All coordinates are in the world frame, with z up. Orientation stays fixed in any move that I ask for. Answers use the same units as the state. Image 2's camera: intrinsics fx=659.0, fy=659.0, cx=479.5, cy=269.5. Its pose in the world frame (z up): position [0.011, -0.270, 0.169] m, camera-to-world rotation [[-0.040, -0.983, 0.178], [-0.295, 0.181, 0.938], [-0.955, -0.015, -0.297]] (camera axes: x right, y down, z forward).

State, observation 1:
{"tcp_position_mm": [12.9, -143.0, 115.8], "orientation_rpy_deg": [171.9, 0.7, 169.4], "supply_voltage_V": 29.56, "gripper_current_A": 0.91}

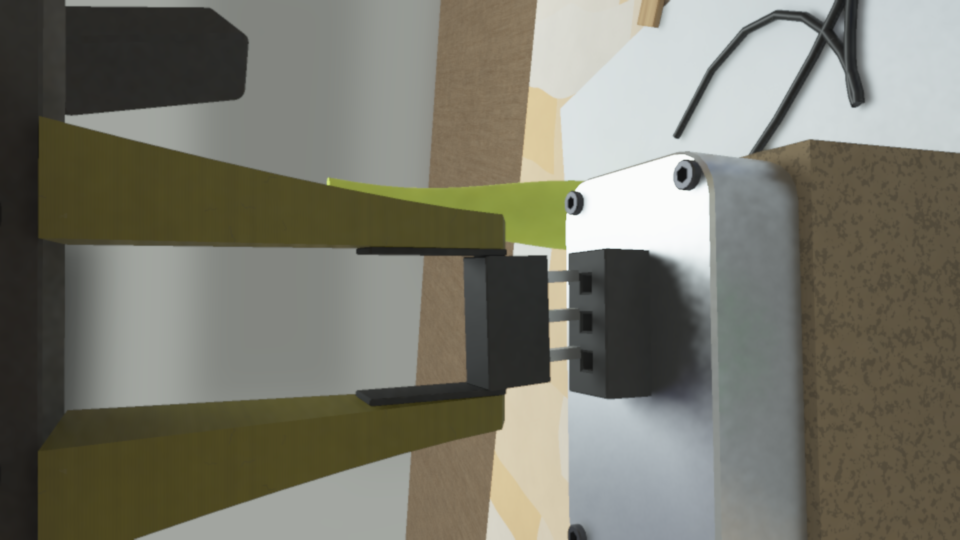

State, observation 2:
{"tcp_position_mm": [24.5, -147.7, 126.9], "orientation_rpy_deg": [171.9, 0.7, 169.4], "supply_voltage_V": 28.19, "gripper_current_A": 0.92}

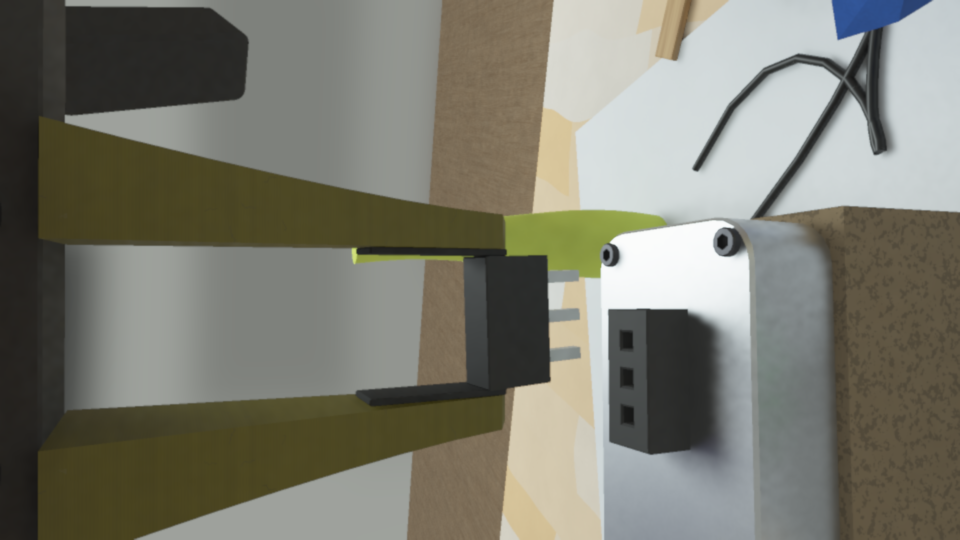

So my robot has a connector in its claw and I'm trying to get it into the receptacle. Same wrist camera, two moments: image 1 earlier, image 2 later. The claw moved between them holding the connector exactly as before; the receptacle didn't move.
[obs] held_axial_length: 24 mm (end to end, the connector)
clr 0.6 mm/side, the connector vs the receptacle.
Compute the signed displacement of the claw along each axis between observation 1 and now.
[11.6, -4.7, 11.1]
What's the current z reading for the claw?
126.9
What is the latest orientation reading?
[171.9, 0.7, 169.4]
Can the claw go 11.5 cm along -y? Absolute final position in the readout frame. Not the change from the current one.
[24.5, -262.7, 126.9]
